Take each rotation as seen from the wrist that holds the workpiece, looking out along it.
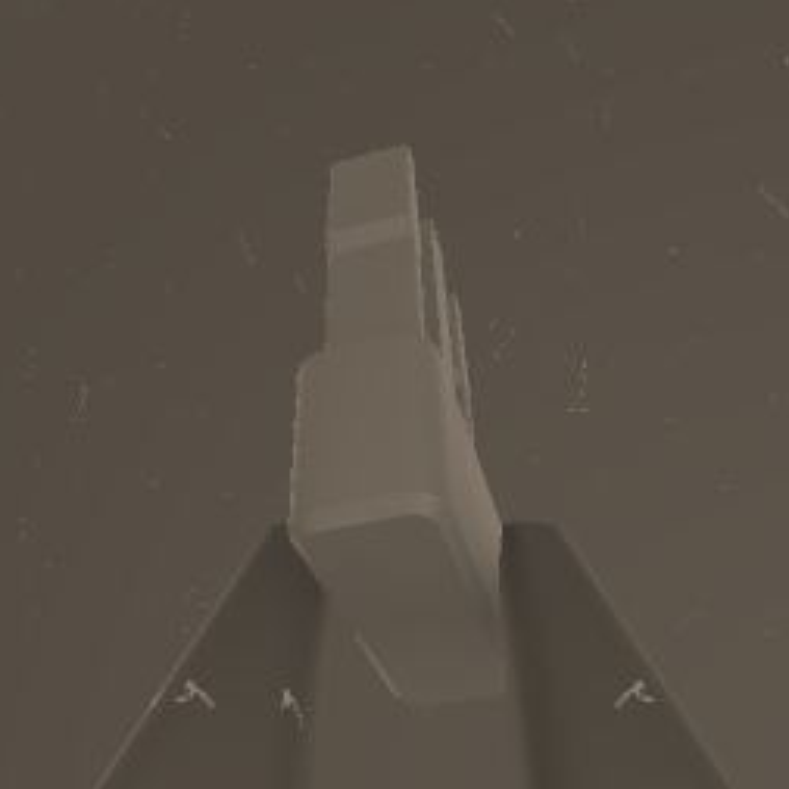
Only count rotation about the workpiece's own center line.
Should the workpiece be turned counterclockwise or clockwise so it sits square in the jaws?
Clockwise
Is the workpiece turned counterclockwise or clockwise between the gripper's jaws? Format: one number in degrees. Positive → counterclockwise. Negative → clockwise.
15
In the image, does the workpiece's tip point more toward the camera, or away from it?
Away
